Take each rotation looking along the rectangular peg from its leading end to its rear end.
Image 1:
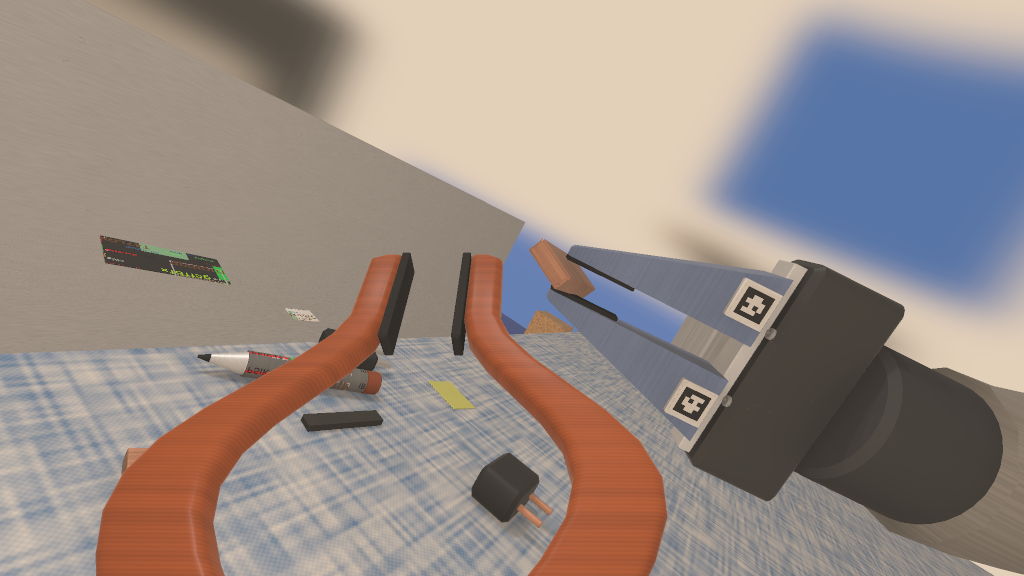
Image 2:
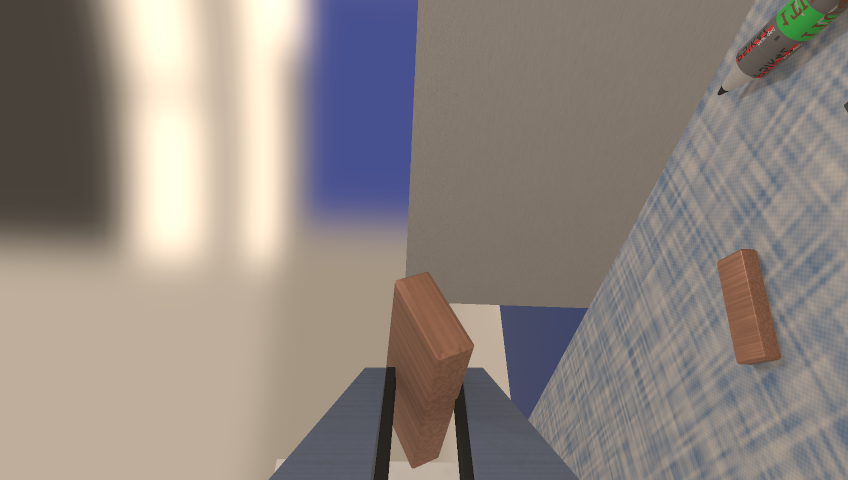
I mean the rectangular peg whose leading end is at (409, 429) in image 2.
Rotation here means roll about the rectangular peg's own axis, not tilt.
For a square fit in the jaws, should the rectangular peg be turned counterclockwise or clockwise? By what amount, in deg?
26° counterclockwise
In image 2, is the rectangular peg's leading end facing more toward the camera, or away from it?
Away
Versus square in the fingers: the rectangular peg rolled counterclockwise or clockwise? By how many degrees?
26° clockwise
